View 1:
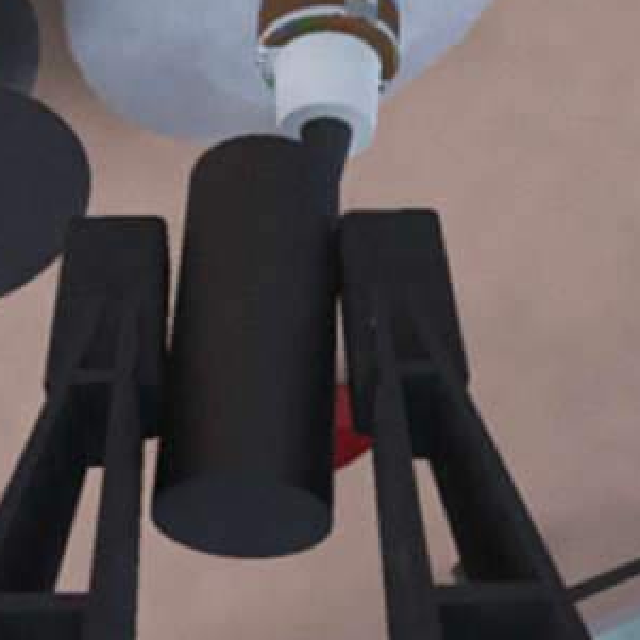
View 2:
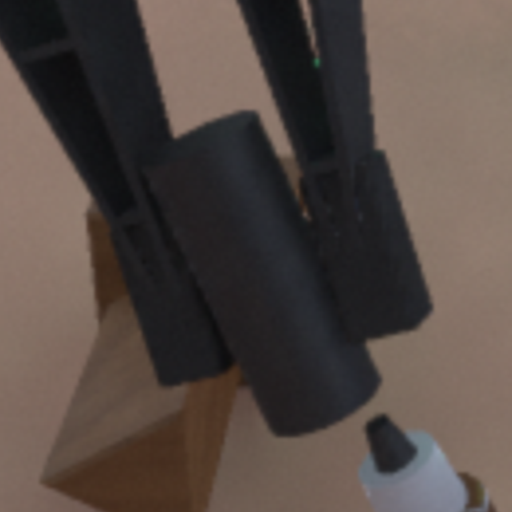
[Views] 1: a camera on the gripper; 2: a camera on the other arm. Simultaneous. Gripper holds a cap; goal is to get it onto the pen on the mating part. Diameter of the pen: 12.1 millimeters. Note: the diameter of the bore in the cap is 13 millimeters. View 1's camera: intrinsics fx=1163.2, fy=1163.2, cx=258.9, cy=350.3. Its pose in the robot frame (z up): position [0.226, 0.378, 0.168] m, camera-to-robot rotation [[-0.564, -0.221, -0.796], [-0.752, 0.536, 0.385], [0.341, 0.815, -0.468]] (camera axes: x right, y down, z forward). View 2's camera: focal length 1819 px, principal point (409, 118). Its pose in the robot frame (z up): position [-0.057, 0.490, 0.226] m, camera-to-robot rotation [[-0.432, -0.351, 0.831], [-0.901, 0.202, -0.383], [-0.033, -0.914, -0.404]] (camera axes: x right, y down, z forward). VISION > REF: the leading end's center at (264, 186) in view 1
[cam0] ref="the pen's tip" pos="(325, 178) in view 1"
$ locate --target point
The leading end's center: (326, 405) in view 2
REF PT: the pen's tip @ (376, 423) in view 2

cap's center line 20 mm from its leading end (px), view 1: (254, 339)
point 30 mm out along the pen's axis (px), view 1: (320, 434)
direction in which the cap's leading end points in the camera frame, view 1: [0.05, -0.82, 0.57]
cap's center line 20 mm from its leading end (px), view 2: (262, 271)
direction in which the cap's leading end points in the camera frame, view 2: [0.40, 0.89, 0.22]
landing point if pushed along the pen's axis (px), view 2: (336, 423)
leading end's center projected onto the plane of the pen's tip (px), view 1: (266, 162)
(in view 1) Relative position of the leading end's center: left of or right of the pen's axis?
left
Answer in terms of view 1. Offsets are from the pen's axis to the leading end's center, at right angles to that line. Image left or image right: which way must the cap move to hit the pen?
Image right
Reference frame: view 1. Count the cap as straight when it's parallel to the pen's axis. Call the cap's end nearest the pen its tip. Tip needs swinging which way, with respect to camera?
Toward the camera.
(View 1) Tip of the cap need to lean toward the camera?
Yes
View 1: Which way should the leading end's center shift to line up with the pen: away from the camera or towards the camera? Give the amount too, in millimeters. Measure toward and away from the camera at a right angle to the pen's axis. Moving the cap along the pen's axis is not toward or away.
2.7 mm away
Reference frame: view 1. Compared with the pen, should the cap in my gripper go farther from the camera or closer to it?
It should go farther from the camera.
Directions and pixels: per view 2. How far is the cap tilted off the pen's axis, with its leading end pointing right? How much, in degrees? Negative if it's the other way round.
-4
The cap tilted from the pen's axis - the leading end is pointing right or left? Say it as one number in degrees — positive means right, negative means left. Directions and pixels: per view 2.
-4
